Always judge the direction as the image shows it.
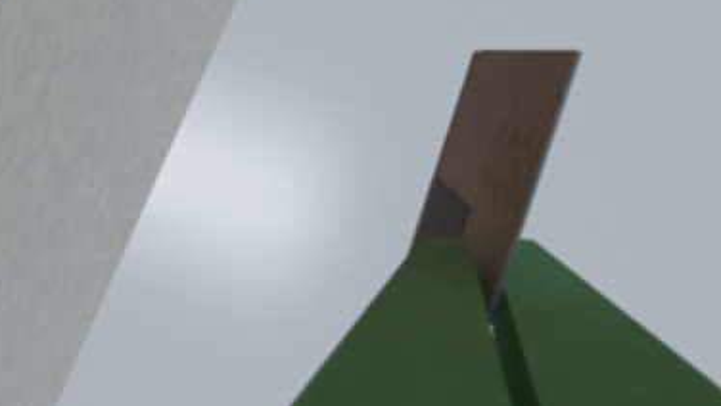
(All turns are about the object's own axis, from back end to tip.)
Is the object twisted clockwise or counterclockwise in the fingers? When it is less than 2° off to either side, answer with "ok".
Clockwise
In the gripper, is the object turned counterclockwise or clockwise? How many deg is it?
15° clockwise
